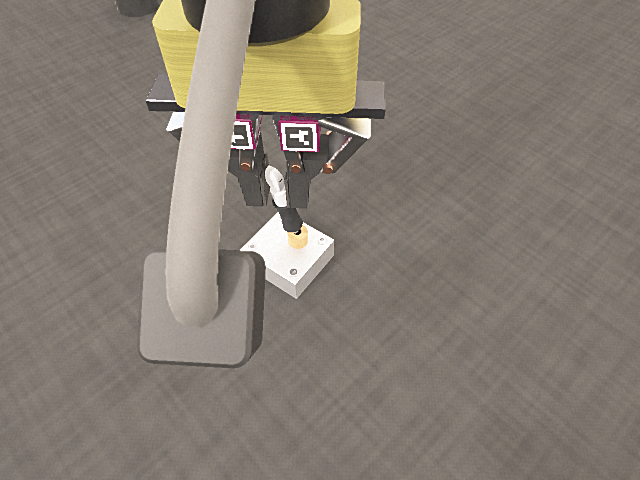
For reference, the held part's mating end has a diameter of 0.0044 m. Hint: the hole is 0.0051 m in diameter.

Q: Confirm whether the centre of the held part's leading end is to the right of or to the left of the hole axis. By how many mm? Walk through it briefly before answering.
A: Lower end at (295, 230), hole at (297, 231)
Gap along the axis ≈ 0.5 mm
Pushed straight in, it lands at (295, 231)
Its miss has a component of 1.8 px left
Scale that way ≈ 1.64 px/mm
Offset = 1.8 / 1.64 = 1.1 mm
So: 1.1 mm left
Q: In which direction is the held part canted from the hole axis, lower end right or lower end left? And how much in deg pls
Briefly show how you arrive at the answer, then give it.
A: Lower end at (295, 230)
50 mm back along its center line: (275, 180)
If it were straight, that would be at (291, 172)
The difference has a component of 16.2 px left
At about 1.92 px/mm, that's 16.2 / 1.92 = 8.4 mm
Its tail end leans asin(8.4 / 50) = 10° that way, so its lower end points right
So: 10° right
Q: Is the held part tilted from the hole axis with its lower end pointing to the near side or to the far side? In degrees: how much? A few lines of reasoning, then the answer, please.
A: Lower end at (295, 230)
50 mm back along its center line: (275, 180)
If it were straight, that would be at (291, 172)
The difference has a component of 6.1 px to the near side
At about 1.37 px/mm, that's 6.1 / 1.37 = 4.5 mm
Its tail end leans asin(4.5 / 50) = 5° that way, so its lower end points to the far side
So: 5° to the far side
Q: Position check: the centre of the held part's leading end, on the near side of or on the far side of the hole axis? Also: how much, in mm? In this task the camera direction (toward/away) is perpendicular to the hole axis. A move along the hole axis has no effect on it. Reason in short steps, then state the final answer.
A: Lower end at (295, 230), hole at (297, 231)
Gap along the axis ≈ 0.5 mm
Pushed straight in, it lands at (295, 231)
Its miss has a component of 0.2 px to the far side
Scale that way ≈ 1.29 px/mm
Offset = 0.2 / 1.29 = 0.2 mm
So: 0.2 mm to the far side
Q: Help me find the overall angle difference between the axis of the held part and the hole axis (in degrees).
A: 11
